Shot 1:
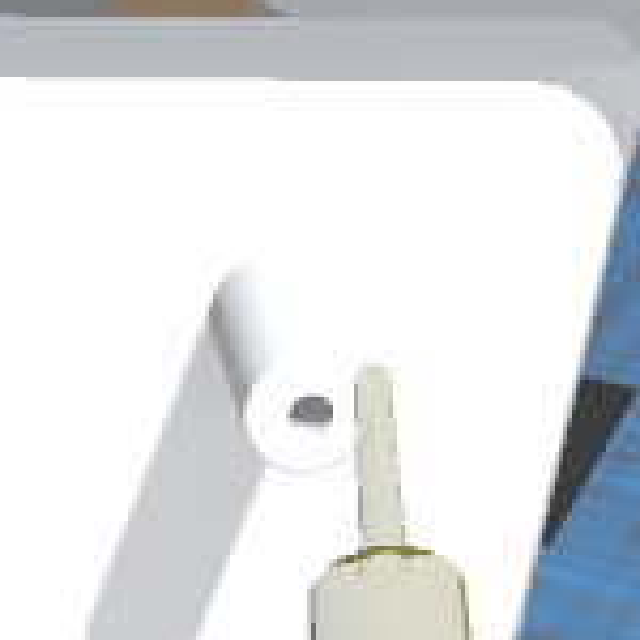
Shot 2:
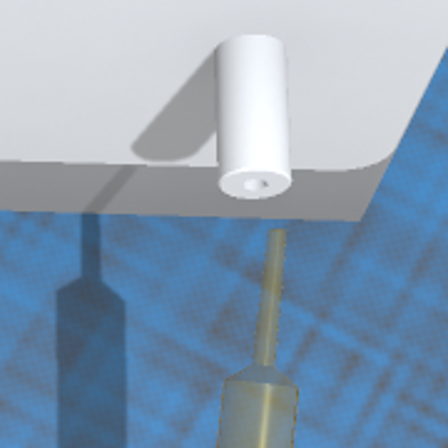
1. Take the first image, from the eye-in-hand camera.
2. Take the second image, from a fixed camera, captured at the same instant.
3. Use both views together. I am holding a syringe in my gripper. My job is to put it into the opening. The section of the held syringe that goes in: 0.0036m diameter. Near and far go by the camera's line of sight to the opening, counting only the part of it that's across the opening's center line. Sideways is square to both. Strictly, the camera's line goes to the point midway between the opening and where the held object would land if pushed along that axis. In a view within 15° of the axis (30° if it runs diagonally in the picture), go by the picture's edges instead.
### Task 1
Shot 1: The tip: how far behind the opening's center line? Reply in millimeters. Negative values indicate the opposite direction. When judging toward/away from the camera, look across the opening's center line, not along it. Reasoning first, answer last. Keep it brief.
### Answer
Shot 1: tip at (371, 376), opening at (310, 415)
Shot 2: tip at (277, 229), opening at (254, 184)
Let g be the gap along the axis, d the offset away from shot 1's camera, and s the offset to the right in shot 1
s ≈ 6.0 mm
In shot 1 it looks -1.1 mm out along the axis: 0.46 g + 0.89 d - 0.03 s = -1.1
In shot 2 it looks 7.3 mm out along the axis: 0.91 g + 0.39 d - 0.13 s = 7.3
Solving: g = 12.0 mm, d = -7.2 mm
Answer: -7.2
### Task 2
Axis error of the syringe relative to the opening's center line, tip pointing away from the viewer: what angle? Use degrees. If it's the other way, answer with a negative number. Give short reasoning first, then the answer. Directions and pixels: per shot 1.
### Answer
Tip at (371, 376)
20 mm back along its center line: (383, 551)
If it were straight, that would be at (421, 484)
The difference has a component of 54.0 px away from the viewer
At about 10.94 px/mm, that's 54.0 / 10.94 = 4.9 mm
Its back end leans asin(4.9 / 20) = 14° that way, so its tip points toward the viewer
Answer: -14
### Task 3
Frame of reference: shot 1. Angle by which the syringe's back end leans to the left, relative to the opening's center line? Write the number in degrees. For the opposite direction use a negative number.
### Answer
13
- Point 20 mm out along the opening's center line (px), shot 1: (351, 517)
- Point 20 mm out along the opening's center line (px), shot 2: (258, 297)
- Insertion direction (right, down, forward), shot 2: [0.03, -0.93, 0.37]
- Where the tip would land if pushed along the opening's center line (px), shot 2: (275, 161)
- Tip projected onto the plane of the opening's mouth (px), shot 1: (344, 320)
